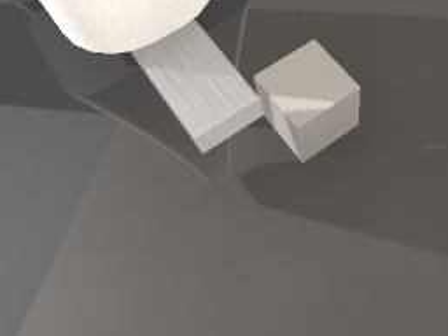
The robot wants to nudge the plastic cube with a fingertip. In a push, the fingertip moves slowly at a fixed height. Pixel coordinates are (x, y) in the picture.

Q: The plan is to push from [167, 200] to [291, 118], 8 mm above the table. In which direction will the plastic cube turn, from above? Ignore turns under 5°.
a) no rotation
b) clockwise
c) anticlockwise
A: a
